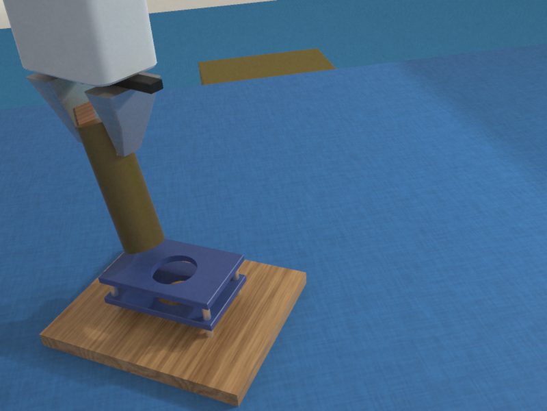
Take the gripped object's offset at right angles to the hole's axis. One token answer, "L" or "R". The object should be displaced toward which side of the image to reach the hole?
R
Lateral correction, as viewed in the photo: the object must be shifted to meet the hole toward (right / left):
Right
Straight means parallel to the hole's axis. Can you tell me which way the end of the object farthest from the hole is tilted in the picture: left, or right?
Left
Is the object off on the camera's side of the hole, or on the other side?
the other side
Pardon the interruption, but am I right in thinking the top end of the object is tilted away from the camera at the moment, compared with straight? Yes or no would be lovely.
Yes
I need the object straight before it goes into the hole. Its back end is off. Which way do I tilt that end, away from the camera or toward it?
Toward the camera.
